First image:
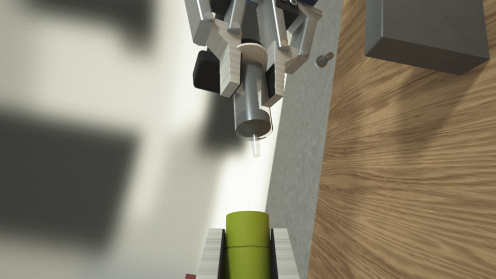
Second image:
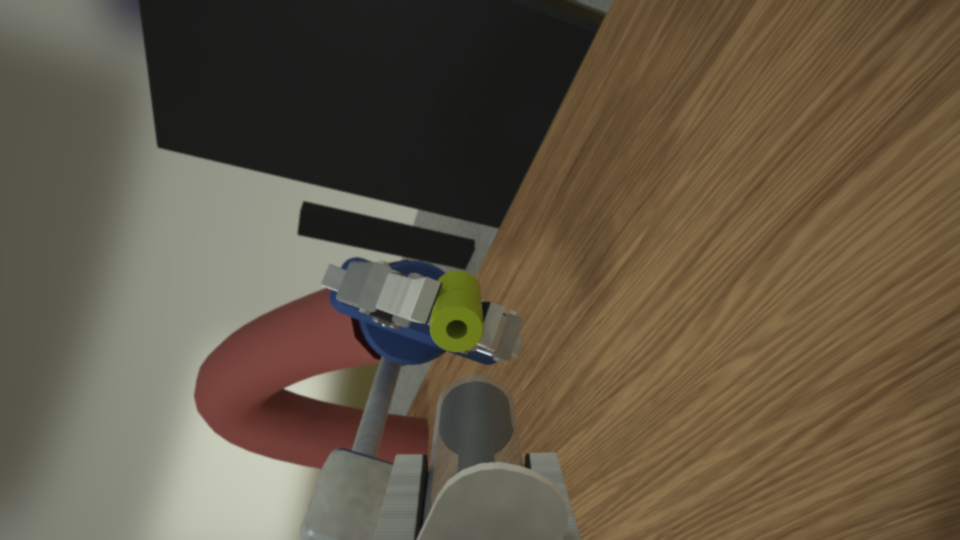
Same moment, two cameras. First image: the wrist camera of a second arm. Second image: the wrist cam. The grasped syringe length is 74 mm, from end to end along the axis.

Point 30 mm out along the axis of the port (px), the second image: (455, 383)
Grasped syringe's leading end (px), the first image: (256, 155)

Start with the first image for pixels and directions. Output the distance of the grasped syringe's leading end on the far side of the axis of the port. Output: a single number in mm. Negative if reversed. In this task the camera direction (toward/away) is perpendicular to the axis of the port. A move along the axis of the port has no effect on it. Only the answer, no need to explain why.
2.6

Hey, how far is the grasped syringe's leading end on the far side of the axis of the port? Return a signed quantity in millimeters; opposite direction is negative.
2.6
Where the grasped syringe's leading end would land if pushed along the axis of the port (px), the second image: (473, 328)
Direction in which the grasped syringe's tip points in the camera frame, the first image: [0.07, 0.84, -0.54]
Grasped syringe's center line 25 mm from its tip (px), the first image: (252, 114)
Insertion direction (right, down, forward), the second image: [-0.03, -0.38, 0.92]
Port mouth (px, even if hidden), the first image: (247, 215)

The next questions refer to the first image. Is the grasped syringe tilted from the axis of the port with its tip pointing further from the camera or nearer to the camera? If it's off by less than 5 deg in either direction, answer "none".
none

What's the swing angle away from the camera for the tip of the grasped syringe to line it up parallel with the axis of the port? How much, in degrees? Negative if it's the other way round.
4
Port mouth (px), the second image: (456, 329)
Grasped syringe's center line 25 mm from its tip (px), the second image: (476, 435)

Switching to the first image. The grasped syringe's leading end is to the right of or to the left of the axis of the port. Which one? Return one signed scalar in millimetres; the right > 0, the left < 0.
4.9

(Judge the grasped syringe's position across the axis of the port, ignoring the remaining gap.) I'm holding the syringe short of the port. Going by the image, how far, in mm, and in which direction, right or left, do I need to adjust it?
4.9 mm, left
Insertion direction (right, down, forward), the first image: [0.02, 0.88, -0.48]
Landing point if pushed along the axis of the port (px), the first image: (258, 216)
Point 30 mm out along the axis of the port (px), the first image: (246, 150)

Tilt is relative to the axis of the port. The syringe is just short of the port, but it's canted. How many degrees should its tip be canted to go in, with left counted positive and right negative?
+3°

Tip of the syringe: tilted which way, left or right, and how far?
3° to the right
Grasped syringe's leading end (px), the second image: (475, 378)
